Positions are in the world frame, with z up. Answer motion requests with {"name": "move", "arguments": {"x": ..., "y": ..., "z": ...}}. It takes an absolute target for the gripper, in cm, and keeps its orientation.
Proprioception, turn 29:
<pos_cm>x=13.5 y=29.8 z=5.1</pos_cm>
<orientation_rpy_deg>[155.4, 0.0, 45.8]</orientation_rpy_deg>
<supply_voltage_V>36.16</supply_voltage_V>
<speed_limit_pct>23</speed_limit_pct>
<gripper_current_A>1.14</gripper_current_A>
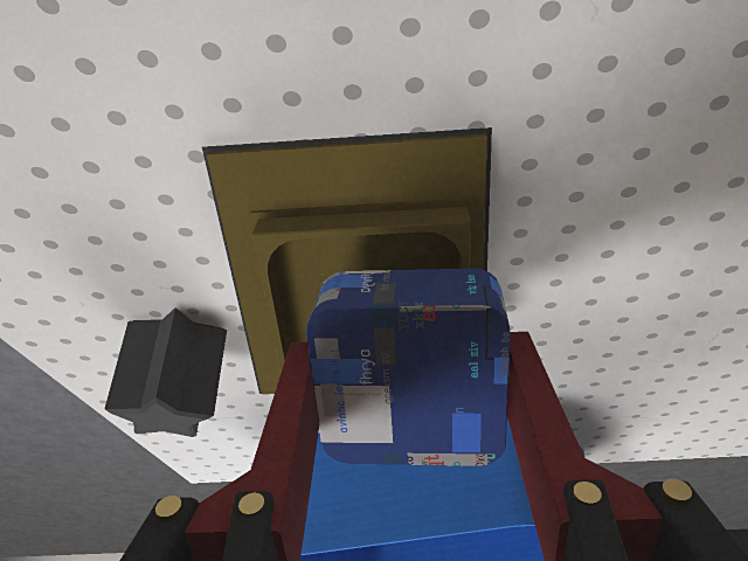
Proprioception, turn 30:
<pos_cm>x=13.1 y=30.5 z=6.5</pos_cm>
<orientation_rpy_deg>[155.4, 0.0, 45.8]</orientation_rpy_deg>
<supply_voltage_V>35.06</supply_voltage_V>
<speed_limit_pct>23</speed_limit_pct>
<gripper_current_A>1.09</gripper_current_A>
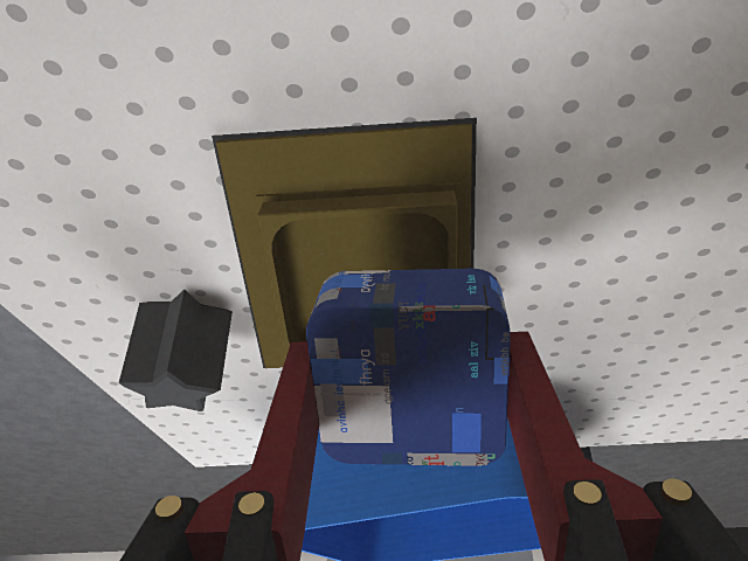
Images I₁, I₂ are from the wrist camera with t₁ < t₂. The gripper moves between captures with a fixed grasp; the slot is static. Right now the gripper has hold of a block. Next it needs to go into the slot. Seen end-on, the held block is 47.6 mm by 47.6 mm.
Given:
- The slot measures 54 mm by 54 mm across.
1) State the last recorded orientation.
[155.4, 0.0, 45.8]
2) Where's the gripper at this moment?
x=13.1 y=30.5 z=6.5
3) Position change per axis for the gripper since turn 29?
x=-0.4 y=0.7 z=1.4
